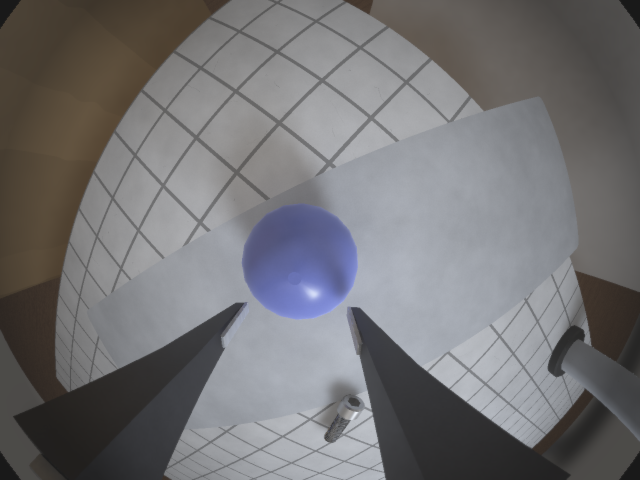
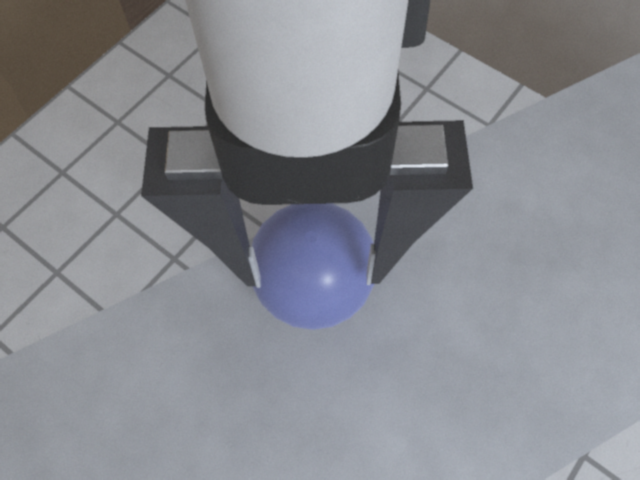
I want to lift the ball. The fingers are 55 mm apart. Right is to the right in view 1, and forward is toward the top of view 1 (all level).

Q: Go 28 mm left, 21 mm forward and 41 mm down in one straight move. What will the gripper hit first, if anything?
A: The ball
